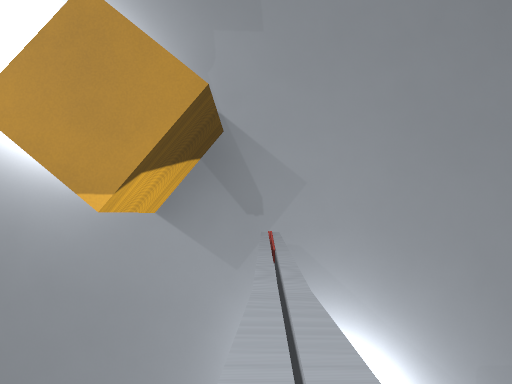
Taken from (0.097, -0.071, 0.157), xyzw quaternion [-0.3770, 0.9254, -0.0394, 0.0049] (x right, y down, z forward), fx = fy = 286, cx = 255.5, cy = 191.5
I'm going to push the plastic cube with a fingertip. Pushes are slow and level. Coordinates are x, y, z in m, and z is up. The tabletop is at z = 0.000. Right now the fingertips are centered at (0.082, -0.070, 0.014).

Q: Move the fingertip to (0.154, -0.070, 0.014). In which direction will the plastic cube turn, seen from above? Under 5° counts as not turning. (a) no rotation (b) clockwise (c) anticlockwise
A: c

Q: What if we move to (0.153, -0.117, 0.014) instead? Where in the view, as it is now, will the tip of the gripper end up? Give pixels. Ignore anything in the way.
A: (234, 76)

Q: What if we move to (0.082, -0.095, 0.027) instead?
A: (309, 200)

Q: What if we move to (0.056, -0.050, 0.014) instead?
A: (278, 304)
